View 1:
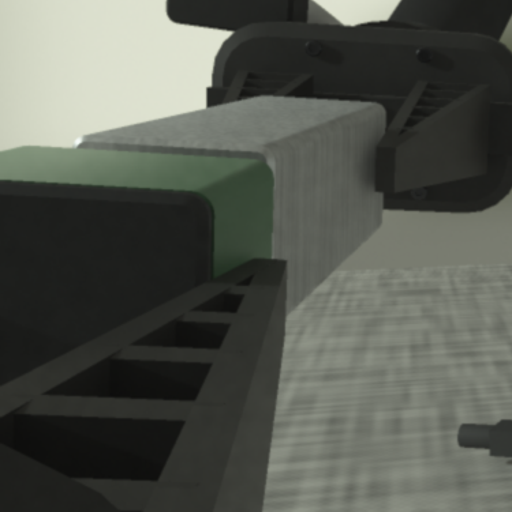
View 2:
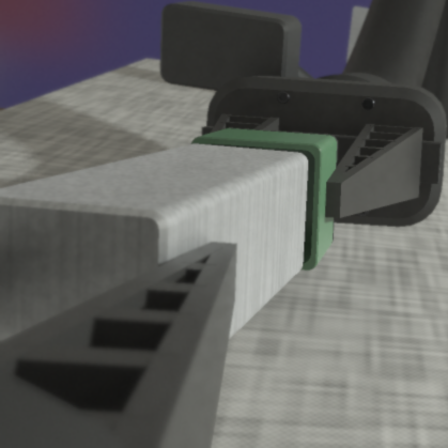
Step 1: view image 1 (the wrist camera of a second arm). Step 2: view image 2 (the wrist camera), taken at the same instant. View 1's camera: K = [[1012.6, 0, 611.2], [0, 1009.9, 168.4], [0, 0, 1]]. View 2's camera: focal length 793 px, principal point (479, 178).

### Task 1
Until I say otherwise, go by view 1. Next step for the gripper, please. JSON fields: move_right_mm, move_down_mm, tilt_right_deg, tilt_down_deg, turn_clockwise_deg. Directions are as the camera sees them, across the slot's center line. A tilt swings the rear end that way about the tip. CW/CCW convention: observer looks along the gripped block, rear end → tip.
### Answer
{"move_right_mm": 1.4, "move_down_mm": 1.9, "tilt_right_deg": -3, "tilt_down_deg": 0, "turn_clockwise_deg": -1}
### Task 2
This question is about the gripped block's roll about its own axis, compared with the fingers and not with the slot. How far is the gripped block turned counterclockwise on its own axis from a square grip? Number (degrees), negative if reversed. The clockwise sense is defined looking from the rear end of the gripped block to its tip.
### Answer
0
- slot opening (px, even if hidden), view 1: (142, 276)
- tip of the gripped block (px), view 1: (171, 239)
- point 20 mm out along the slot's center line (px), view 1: (191, 245)
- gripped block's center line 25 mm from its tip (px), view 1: (230, 209)
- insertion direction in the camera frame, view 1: [0.08, 0.14, -0.99]
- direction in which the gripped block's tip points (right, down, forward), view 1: [0.02, 0.14, -0.99]
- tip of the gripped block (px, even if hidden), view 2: (245, 208)
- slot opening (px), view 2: (254, 204)
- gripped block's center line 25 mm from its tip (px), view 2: (208, 228)
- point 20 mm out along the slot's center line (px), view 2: (233, 219)
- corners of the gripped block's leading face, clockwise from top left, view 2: (190, 146), (305, 156), (299, 269), (186, 259)
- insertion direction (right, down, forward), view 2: [-0.03, -0.14, 0.99]
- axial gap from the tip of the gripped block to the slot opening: 15.3 mm
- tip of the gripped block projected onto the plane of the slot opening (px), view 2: (260, 198)
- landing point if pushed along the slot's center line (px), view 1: (131, 263)
